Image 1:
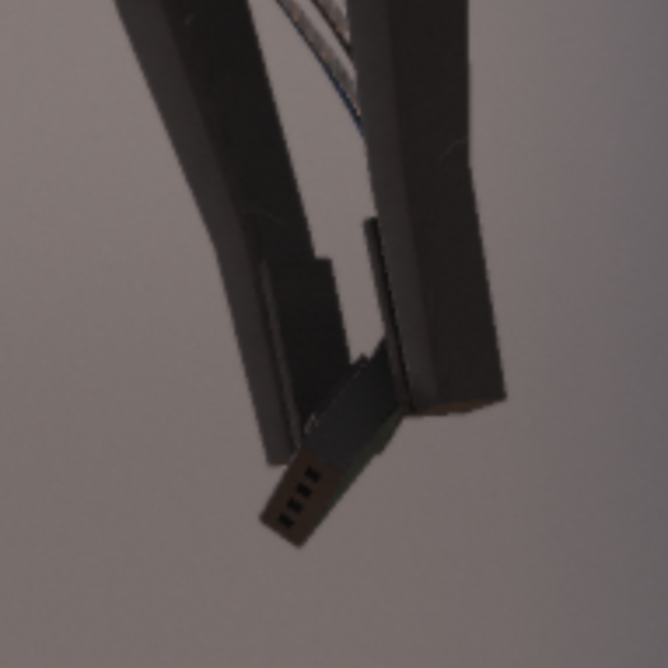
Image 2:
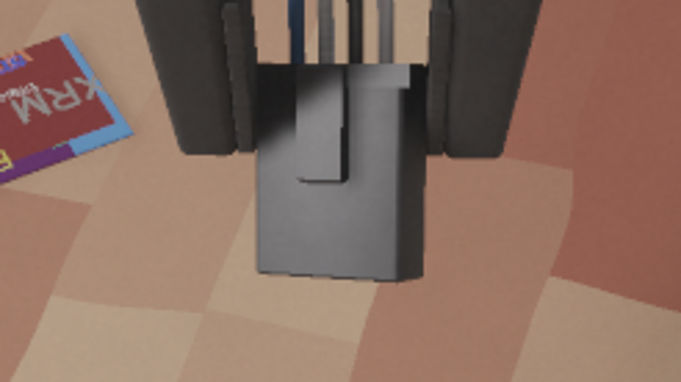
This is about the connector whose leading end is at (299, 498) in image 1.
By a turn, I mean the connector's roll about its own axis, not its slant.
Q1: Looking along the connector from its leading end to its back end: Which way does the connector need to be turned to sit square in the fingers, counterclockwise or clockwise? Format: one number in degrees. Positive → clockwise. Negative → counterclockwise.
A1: 26
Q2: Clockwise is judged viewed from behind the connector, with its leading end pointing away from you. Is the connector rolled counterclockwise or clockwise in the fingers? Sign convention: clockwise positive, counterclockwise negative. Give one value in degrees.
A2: 26
